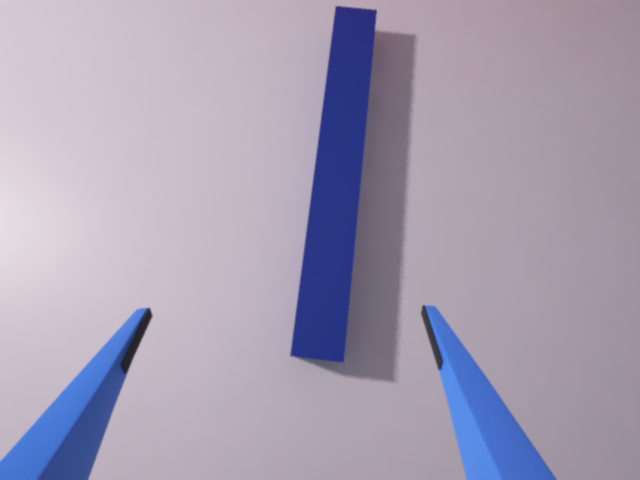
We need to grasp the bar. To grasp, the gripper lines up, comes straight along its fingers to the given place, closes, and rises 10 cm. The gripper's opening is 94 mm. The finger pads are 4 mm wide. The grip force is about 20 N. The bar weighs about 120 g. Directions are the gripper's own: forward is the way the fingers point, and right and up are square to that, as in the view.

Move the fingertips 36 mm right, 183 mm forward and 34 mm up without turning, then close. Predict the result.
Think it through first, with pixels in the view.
Open fingertips: (283, 82) and (422, 82)
Their height above the table: 6 mm
Way in: clear.
The fingers overlap it by 26 mm from their tips.
Width at the pads: 30 mm
Once gripped, the pads press on it about 10° from head-on.
Weight: about 120 g
Center of mass: (338, 168)
The pads can hold that.
Answer: It's held firmly, and lifts cleanly.

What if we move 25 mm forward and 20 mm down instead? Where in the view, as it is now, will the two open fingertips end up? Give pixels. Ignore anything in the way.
(181, 304) and (402, 302)

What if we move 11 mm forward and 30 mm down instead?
(177, 345) and (405, 343)

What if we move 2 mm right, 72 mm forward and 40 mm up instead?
(189, 129) and (403, 128)

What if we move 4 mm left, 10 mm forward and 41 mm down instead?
(173, 365) and (393, 363)
